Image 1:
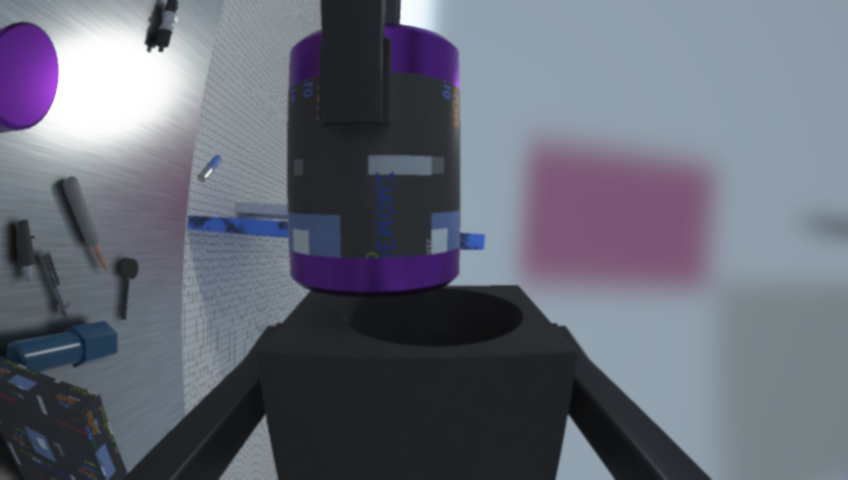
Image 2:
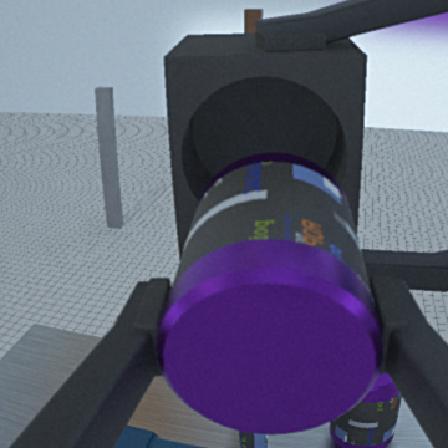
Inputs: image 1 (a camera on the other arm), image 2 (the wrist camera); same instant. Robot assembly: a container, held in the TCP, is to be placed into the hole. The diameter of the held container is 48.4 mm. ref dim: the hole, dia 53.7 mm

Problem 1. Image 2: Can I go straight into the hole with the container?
No. Shift the container 2.9 mm left and 17.0 mm to the near side. Then guide it straight in.

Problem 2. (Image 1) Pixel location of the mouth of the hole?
x=433, y=311

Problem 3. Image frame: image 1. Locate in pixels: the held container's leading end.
x=375, y=277

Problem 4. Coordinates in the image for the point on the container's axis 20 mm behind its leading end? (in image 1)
x=374, y=208

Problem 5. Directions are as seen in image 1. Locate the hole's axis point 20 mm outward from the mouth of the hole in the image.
x=434, y=245

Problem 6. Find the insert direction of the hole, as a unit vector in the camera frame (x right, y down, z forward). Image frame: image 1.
[0.00, 0.99, 0.14]

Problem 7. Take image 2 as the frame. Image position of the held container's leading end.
x=274, y=222

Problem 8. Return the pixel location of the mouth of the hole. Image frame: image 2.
x=264, y=158

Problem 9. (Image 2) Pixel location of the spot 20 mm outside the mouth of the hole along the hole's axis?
x=264, y=183

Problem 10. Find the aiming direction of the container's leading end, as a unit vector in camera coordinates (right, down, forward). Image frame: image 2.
[0.00, -0.37, 0.93]

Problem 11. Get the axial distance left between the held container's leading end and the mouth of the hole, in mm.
11.2

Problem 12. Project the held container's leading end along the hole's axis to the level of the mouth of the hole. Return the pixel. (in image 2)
x=273, y=206

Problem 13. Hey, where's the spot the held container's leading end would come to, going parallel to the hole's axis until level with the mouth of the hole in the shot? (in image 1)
x=375, y=314

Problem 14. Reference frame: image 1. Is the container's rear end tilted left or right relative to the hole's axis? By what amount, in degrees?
0°

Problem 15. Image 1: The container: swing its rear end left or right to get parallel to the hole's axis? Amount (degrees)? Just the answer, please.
0°

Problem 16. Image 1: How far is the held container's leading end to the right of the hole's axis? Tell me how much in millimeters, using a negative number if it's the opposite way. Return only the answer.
-17.1

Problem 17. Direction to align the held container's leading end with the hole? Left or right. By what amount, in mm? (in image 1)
17.1 mm right
